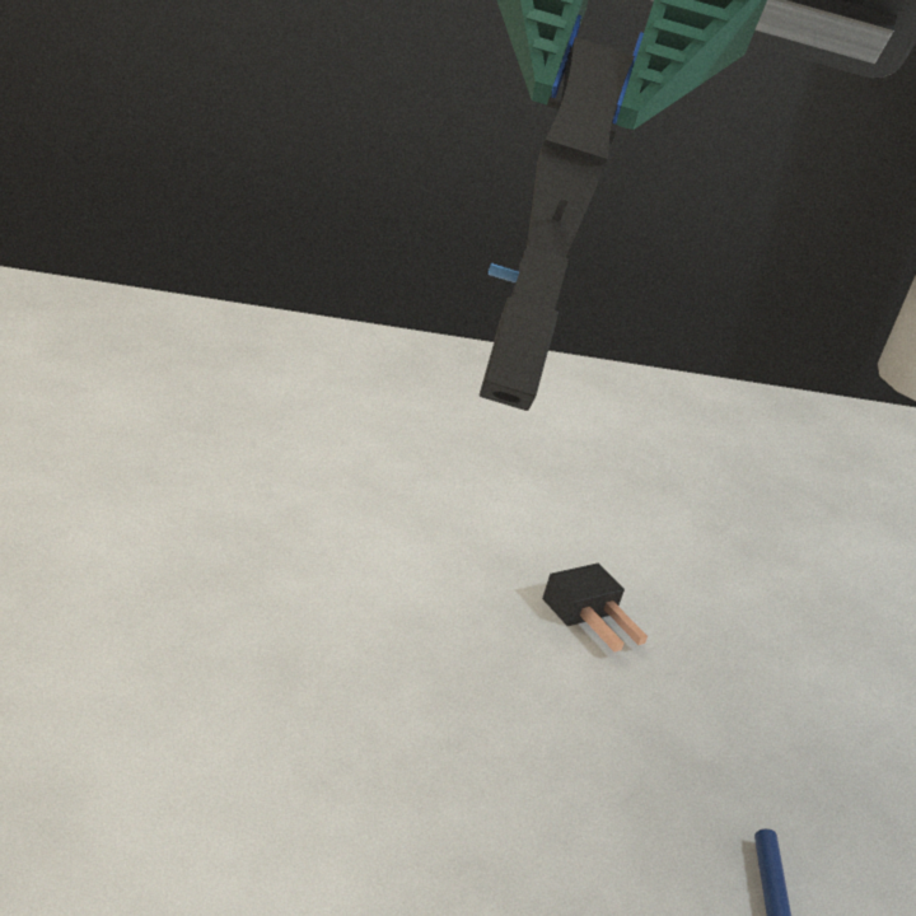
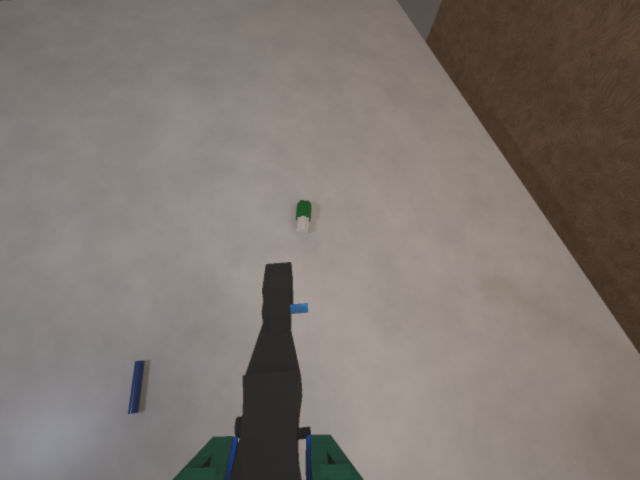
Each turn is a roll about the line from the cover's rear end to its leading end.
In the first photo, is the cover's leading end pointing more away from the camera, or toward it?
Toward
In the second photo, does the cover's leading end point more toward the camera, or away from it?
Away
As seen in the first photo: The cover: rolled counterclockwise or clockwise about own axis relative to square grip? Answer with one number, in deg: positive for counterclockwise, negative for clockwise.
-5
